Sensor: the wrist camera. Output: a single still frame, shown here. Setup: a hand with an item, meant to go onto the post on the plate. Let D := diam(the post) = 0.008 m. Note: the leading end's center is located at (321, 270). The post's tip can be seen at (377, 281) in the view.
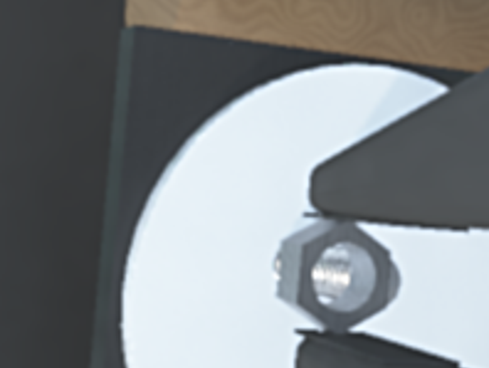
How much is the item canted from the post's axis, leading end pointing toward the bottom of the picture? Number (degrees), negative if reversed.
-2
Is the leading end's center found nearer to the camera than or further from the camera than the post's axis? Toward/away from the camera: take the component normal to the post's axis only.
Nearer
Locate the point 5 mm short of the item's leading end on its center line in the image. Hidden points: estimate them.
(338, 275)
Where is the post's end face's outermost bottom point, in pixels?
(371, 309)
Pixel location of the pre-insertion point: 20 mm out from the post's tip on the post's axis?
(458, 299)
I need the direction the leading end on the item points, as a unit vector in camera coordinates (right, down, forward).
[-0.34, 0.00, 0.94]
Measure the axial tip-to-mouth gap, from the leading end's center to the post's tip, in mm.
1.4 mm
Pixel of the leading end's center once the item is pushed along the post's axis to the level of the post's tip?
(317, 269)
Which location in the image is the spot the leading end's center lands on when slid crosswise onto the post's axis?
(382, 282)
